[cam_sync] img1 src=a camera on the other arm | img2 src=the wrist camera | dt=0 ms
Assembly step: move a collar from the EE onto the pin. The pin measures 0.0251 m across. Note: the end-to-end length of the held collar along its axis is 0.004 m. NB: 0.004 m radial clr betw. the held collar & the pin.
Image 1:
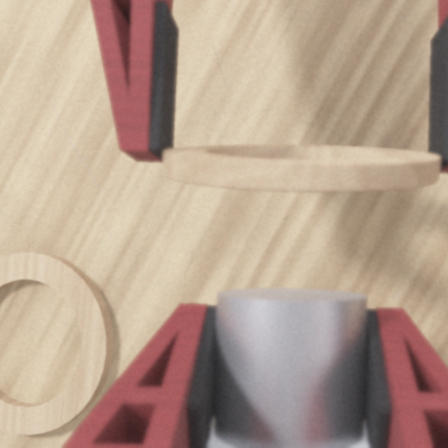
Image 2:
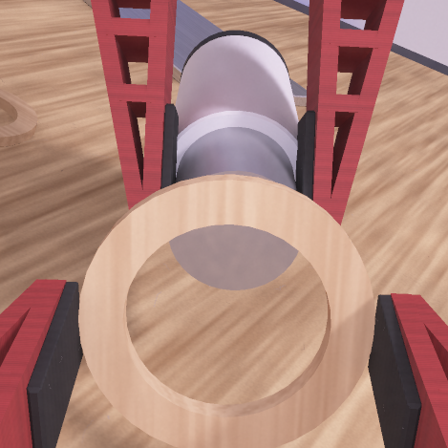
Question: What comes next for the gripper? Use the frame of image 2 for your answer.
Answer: Tilt the collar's rear end 10° away from the camera, pivoting on its leading end. Move the collar 4 mm towards the camera. Then guide it straight on.
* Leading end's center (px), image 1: (301, 175)
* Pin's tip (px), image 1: (292, 294)
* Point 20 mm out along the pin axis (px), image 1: (294, 175)
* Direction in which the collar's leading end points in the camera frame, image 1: [-0.02, 0.99, 0.15]
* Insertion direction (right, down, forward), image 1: [-0.02, 1.00, -0.03]
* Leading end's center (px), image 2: (226, 313)
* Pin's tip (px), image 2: (235, 232)
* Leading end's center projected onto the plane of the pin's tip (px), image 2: (227, 253)
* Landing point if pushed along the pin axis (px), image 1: (298, 292)
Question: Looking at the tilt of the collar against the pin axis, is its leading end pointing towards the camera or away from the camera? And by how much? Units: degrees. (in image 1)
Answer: Away, 10°
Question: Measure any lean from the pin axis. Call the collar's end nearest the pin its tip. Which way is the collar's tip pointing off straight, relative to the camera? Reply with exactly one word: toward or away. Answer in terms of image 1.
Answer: away
